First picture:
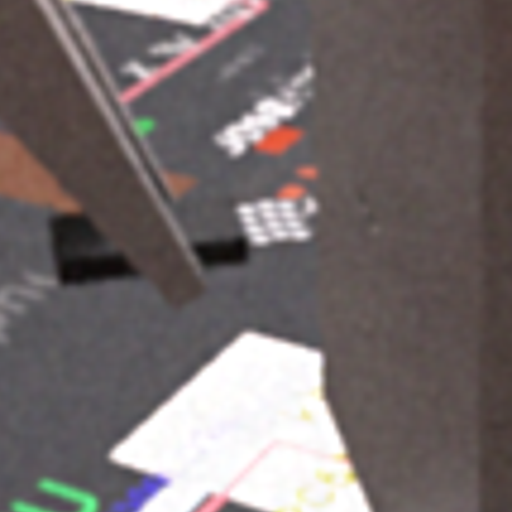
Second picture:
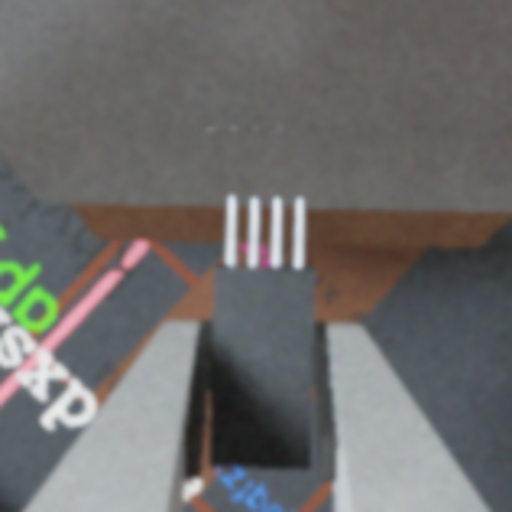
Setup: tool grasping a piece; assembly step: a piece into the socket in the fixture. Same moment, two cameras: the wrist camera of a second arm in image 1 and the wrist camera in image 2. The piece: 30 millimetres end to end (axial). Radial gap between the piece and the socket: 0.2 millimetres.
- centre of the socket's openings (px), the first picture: (366, 210)
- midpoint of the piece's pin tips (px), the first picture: (304, 219)
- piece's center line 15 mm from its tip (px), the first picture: (180, 235)
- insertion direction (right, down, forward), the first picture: [0.98, -0.12, 0.15]
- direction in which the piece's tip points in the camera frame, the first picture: [0.98, -0.11, 0.14]
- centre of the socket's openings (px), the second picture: (241, 128)
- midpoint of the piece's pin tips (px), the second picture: (266, 199)
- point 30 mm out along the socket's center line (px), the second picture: (236, 394)
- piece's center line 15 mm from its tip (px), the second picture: (263, 333)
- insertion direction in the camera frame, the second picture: [0.02, -1.00, 0.06]
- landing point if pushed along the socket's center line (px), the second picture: (268, 126)
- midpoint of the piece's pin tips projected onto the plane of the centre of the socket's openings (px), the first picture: (372, 211)
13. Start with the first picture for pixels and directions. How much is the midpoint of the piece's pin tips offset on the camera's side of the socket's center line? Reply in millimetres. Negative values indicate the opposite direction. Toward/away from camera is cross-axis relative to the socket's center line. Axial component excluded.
3.3
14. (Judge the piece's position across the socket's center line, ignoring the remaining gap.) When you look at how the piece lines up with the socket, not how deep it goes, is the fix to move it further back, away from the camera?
Yes
